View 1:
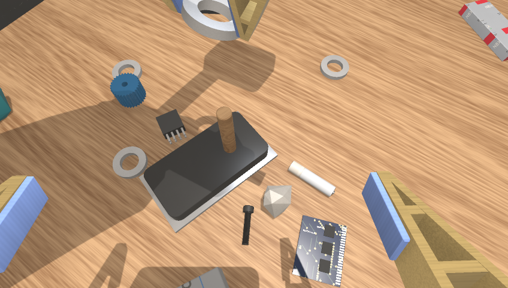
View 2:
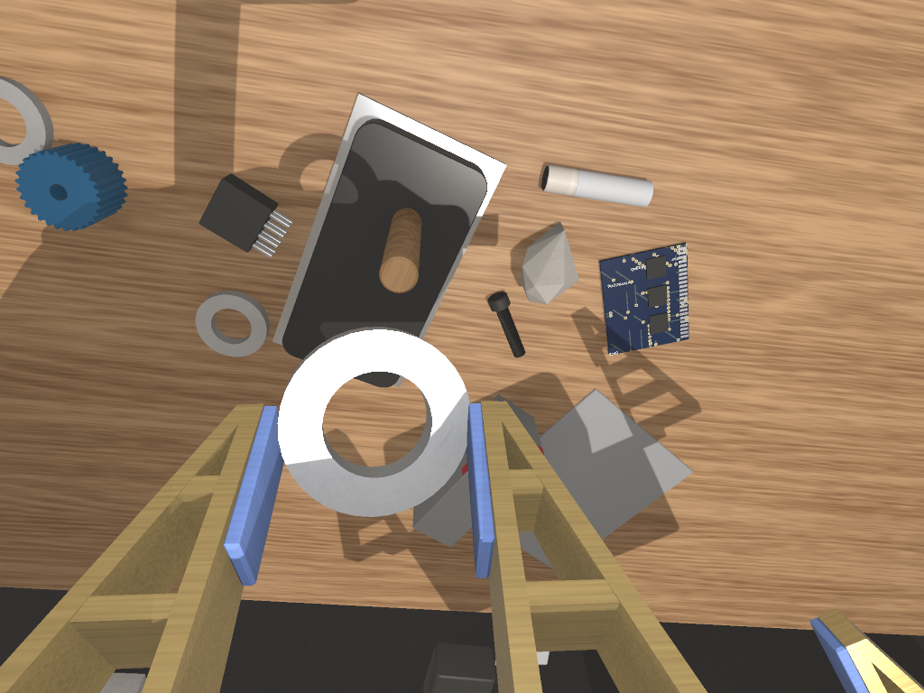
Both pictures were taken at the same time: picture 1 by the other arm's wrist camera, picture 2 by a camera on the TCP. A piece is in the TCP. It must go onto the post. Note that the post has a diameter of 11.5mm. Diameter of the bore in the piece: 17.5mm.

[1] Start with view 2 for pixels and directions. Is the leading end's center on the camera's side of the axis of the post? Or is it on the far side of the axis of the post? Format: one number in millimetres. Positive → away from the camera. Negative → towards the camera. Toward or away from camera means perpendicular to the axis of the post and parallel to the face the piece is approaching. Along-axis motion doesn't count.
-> -4
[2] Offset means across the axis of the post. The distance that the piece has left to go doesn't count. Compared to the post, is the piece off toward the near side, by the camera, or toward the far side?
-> Toward the near side, 4 mm.
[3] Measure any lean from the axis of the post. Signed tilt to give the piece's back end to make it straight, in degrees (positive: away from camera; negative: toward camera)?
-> +22°
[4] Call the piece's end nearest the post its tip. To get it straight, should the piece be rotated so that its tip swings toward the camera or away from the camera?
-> Toward the camera
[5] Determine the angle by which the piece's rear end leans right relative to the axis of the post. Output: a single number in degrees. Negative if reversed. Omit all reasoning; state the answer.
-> 8
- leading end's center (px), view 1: (213, 20)
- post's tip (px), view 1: (223, 112)
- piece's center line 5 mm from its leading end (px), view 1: (216, 11)
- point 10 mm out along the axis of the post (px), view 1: (222, 105)
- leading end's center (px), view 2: (375, 416)
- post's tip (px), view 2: (398, 275)
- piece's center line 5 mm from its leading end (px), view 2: (378, 424)
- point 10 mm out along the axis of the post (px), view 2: (396, 288)
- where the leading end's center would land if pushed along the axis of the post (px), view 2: (399, 263)
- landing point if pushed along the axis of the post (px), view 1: (227, 108)
